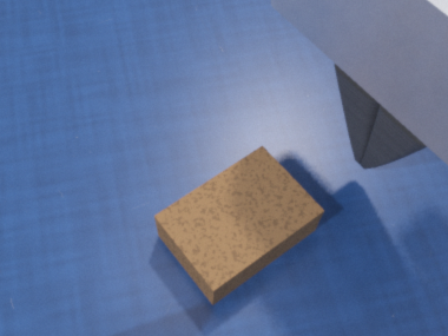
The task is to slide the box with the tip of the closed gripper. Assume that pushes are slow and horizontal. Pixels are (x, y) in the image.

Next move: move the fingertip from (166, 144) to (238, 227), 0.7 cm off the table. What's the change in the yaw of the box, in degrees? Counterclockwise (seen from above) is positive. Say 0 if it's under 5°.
0
